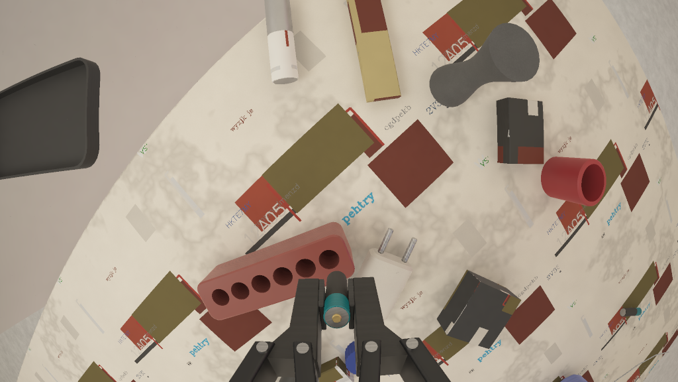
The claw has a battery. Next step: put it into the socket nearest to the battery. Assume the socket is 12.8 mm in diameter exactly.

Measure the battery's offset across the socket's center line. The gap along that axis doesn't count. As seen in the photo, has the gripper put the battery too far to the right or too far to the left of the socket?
It has put it too far to the right.
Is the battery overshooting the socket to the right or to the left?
right
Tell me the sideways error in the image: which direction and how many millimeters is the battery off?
Right, 4 mm
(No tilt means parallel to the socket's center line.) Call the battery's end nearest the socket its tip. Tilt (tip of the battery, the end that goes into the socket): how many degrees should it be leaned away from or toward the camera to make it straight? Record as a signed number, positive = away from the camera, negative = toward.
-4°
